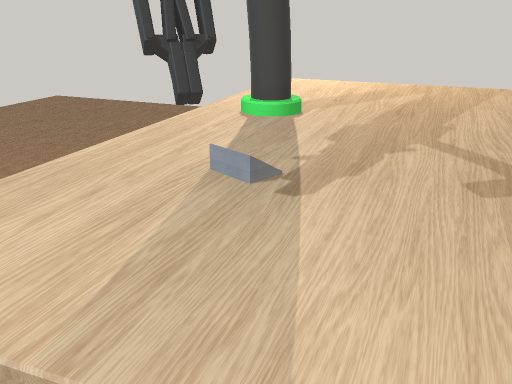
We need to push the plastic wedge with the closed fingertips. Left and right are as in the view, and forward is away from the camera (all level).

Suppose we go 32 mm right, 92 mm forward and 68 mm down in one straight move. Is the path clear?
No.
